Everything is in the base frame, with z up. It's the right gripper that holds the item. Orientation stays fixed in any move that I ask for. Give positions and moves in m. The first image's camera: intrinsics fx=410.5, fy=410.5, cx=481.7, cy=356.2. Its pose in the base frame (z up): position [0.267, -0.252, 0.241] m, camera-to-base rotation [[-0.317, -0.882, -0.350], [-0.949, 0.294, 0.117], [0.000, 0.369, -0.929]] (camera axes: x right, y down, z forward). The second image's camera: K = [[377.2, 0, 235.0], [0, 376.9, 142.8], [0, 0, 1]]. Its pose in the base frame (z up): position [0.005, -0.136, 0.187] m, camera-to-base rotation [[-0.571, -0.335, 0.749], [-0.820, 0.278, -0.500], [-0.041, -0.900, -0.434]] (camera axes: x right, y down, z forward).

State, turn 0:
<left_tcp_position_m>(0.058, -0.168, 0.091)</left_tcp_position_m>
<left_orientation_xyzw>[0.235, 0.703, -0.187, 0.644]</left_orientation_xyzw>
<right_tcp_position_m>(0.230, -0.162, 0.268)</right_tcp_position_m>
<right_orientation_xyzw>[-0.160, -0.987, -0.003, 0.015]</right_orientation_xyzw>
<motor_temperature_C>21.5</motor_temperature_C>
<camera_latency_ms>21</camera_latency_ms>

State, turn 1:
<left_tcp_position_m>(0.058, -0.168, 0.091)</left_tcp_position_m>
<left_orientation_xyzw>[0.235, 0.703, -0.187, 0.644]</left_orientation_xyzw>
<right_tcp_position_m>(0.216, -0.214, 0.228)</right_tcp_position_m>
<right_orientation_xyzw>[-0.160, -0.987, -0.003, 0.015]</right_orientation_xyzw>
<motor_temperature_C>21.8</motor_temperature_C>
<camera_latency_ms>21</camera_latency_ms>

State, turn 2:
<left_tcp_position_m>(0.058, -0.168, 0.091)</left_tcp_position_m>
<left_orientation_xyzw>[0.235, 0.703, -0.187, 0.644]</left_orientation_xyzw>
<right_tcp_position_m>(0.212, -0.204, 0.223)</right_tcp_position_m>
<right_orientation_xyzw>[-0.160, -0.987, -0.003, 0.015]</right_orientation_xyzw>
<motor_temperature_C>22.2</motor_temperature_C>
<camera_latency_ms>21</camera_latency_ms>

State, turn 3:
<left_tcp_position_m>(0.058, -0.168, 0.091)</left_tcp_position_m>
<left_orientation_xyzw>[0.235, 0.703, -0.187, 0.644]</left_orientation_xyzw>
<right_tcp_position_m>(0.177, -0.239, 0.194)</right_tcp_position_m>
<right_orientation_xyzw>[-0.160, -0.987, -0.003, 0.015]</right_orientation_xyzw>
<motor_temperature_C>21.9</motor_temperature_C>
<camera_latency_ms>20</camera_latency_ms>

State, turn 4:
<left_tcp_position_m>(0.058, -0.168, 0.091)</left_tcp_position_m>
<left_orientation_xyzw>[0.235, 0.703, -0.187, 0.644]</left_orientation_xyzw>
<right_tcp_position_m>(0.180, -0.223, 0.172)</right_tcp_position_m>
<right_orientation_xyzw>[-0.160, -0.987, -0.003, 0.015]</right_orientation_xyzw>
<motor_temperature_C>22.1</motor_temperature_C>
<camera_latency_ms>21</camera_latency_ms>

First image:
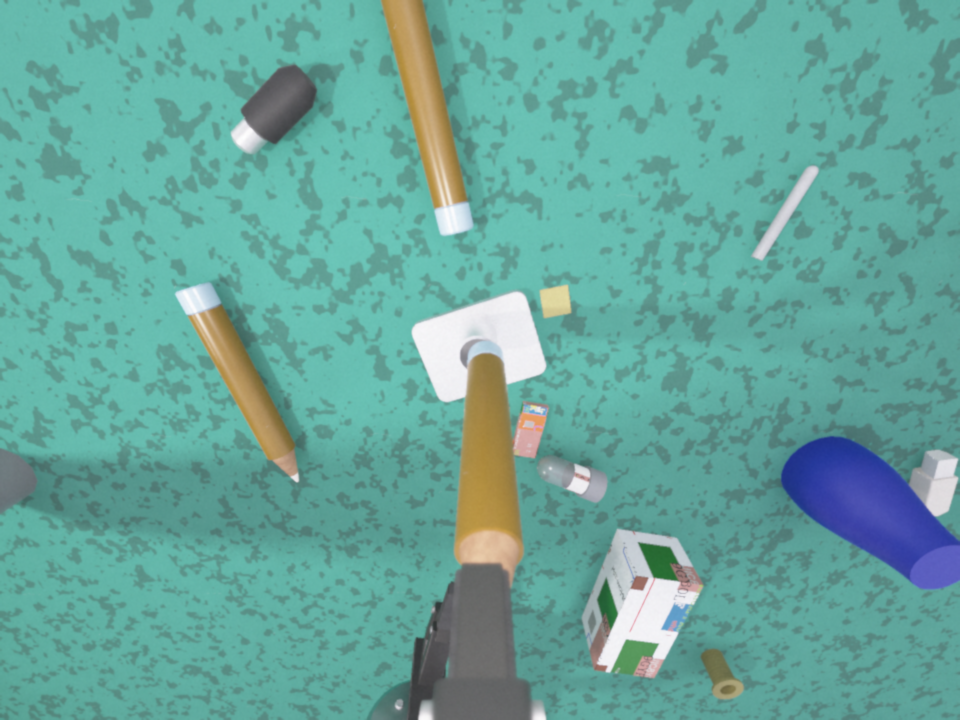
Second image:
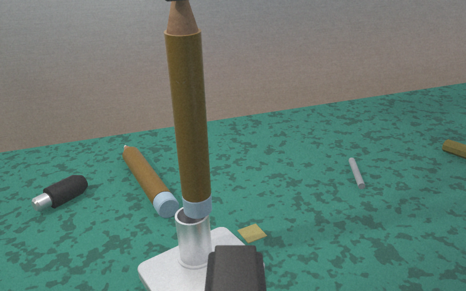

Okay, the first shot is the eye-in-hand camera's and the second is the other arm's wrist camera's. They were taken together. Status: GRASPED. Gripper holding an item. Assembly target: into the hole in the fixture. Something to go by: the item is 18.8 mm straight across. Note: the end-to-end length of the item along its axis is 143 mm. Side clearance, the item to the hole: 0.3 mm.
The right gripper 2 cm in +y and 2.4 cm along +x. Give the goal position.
(0.204, -0.203, 0.172)
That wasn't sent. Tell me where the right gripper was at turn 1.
(0.216, -0.214, 0.228)
